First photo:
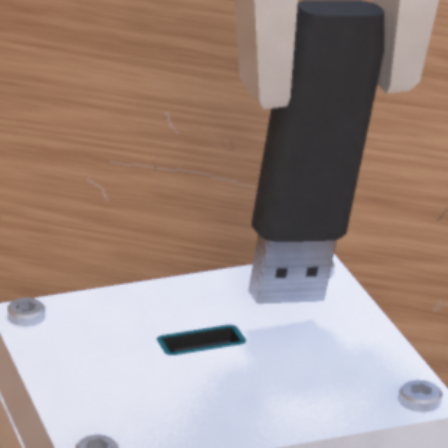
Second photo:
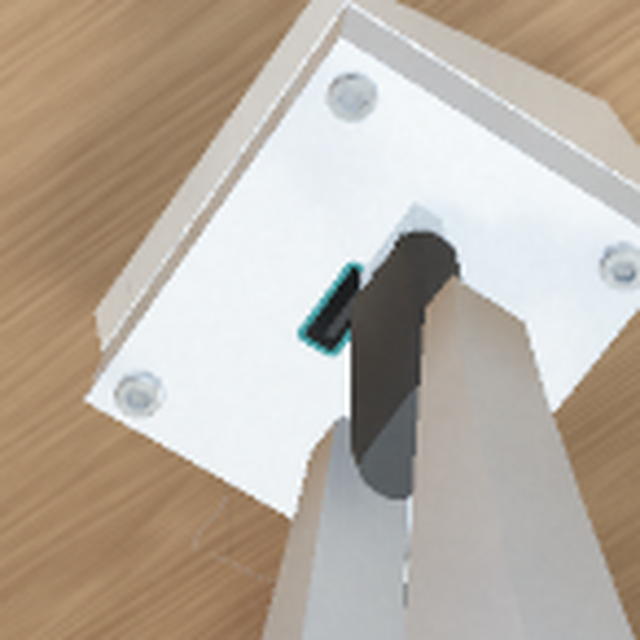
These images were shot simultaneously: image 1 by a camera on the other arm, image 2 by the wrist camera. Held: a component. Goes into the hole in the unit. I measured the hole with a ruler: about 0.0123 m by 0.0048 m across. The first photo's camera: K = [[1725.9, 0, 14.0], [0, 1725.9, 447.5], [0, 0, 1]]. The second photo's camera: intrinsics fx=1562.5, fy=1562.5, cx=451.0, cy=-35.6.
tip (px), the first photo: (286, 296)
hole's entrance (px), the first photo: (201, 339)
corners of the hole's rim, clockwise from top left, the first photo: (161, 338), (231, 327), (241, 341), (170, 353)
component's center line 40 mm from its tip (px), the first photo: (330, 64)
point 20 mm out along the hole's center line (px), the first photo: (205, 231)
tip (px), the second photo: (401, 247)
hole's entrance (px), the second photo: (342, 309)
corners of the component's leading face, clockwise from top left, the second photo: (414, 200), (443, 219), (388, 293), (359, 274)
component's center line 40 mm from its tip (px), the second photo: (413, 397)
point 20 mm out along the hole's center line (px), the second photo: (331, 394)
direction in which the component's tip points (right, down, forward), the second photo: [-0.06, -0.21, 0.98]
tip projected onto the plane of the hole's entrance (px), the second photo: (402, 227)
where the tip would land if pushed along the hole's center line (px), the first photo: (283, 325)
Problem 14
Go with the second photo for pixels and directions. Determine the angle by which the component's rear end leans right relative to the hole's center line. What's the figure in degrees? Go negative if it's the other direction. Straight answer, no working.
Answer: 3
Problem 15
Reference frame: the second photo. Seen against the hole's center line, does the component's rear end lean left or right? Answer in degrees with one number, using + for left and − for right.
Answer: -3
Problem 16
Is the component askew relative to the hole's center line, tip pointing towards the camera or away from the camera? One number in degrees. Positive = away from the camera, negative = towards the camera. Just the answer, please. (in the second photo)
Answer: 6
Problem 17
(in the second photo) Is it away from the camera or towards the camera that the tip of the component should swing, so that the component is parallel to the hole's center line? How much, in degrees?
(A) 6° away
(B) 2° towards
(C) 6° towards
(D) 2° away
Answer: C
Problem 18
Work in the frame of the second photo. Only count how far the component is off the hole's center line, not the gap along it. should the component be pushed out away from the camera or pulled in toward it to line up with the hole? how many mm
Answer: pushed out away from the camera, 12.9 mm
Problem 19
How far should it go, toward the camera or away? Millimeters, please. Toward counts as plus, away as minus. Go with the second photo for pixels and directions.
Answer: -12.9 mm
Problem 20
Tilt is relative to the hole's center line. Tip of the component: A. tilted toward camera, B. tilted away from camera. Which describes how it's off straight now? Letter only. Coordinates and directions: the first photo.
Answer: A
